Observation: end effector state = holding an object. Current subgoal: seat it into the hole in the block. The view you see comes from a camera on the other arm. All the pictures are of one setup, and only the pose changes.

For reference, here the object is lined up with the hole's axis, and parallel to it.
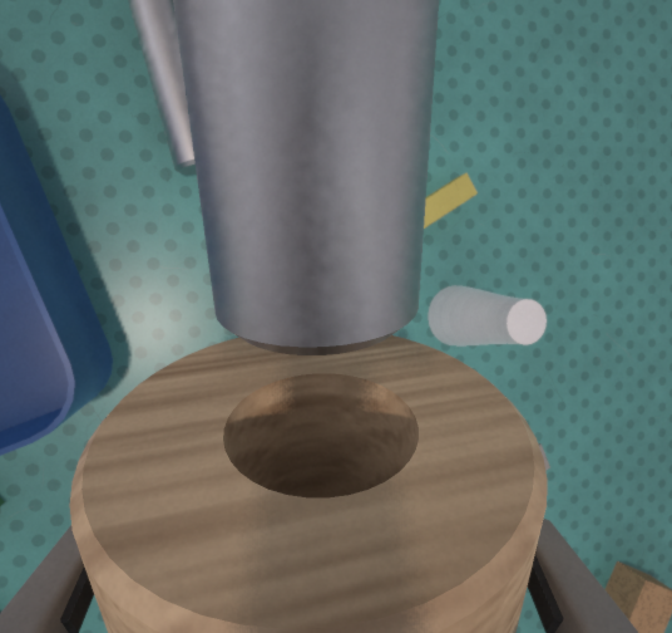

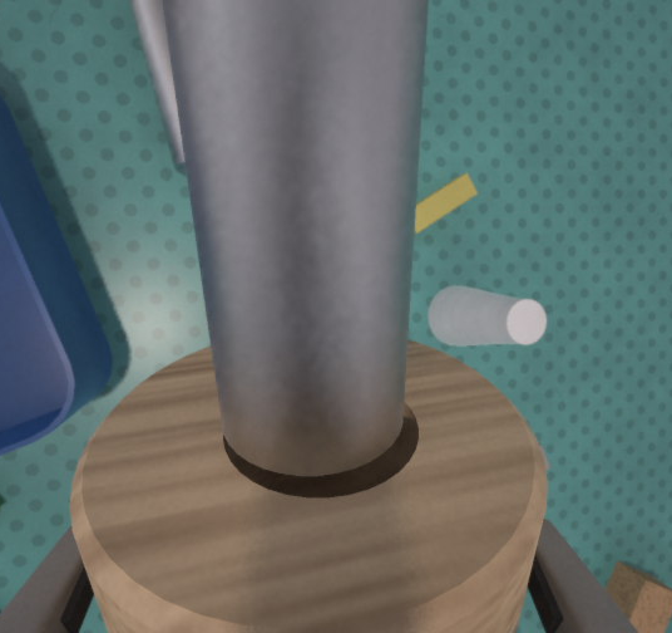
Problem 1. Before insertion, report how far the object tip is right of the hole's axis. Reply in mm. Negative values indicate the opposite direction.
-1
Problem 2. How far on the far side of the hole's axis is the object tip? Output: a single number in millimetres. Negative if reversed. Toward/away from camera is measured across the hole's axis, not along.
0
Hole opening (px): [320, 422]
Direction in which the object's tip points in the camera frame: [0.03, 0.92, 0.39]

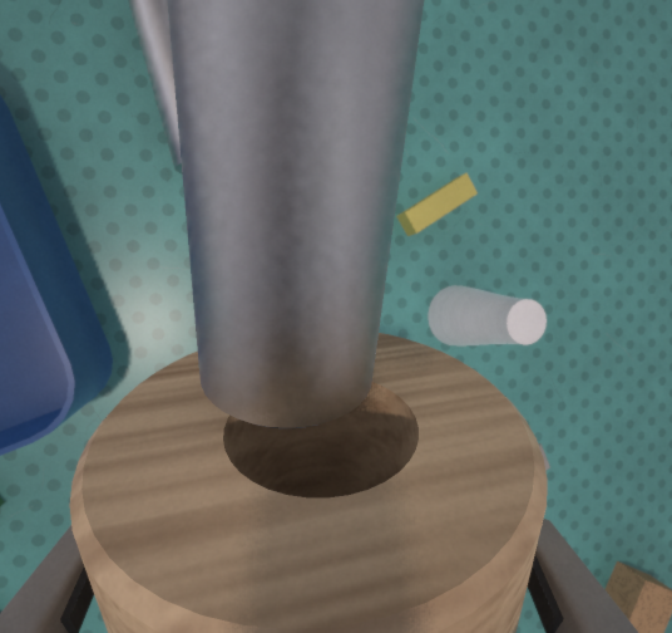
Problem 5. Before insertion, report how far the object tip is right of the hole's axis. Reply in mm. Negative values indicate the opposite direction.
-4
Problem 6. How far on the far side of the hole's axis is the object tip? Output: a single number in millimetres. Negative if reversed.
5
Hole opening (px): [320, 422]
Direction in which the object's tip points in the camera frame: [-0.05, 0.89, 0.45]

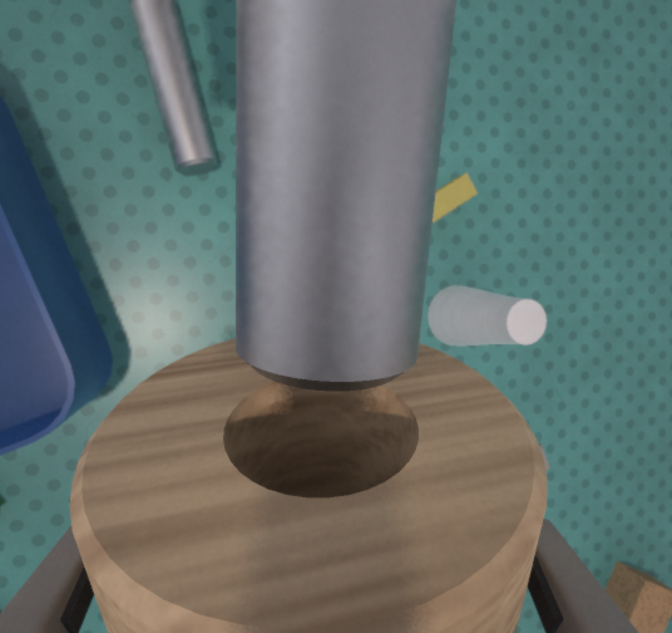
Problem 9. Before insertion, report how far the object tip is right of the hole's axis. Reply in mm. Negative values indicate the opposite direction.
1
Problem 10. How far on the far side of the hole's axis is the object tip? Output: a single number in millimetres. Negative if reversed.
3
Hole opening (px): [320, 422]
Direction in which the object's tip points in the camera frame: [-0.05, 0.97, 0.24]

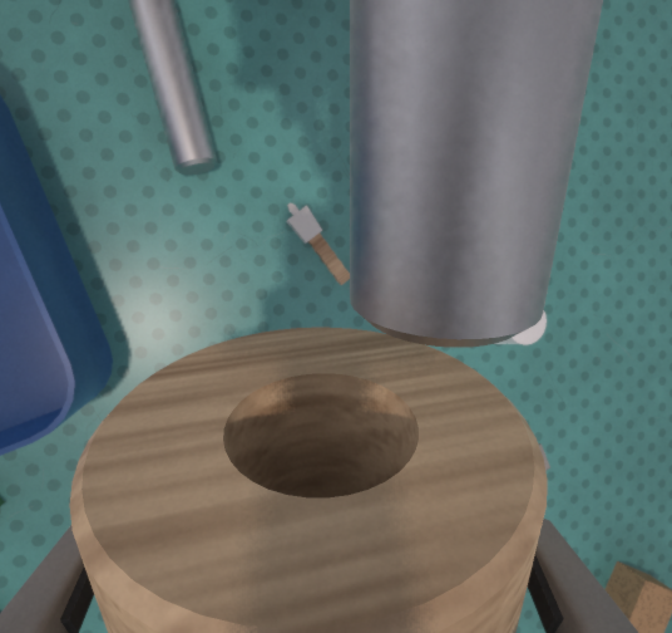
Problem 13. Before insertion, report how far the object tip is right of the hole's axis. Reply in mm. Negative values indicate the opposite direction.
15
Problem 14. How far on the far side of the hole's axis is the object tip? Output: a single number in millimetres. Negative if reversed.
7
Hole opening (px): [320, 422]
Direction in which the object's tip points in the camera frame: [0.03, 0.92, 0.39]

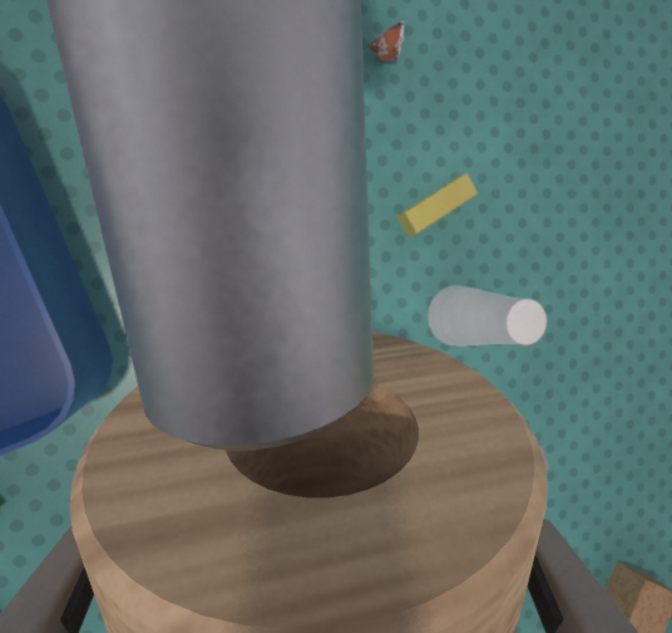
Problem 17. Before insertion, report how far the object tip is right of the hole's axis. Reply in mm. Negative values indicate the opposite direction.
-7
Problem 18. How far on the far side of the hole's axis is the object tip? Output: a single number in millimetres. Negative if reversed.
-8
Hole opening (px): [320, 422]
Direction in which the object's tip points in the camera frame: [0.08, 0.94, 0.32]

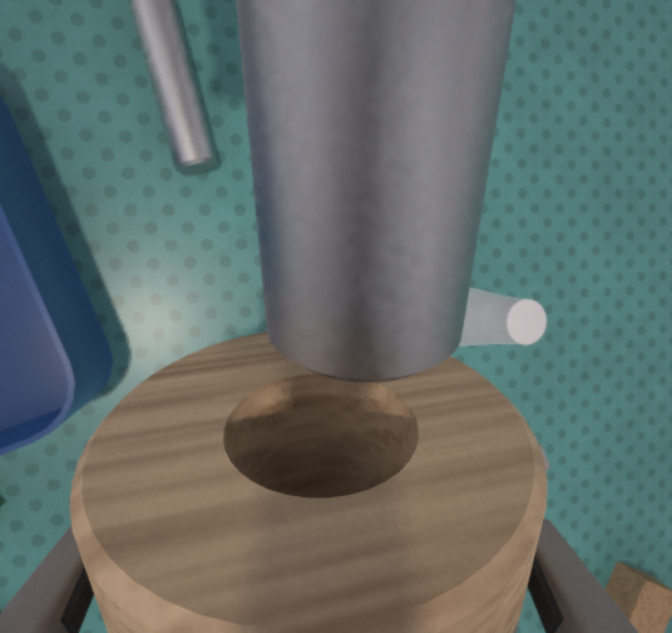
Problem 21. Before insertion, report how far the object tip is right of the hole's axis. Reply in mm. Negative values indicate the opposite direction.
6
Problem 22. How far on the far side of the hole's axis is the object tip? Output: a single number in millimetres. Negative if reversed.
1
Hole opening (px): [320, 422]
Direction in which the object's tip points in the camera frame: [0.03, 0.88, 0.48]
